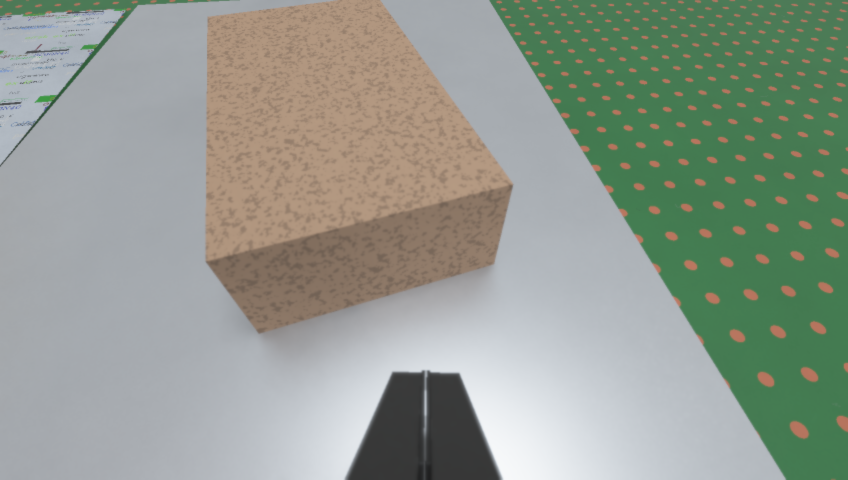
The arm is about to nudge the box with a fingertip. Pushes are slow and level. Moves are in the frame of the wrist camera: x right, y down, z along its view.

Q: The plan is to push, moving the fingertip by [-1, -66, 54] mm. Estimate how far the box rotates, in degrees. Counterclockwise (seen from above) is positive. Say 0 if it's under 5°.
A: 10
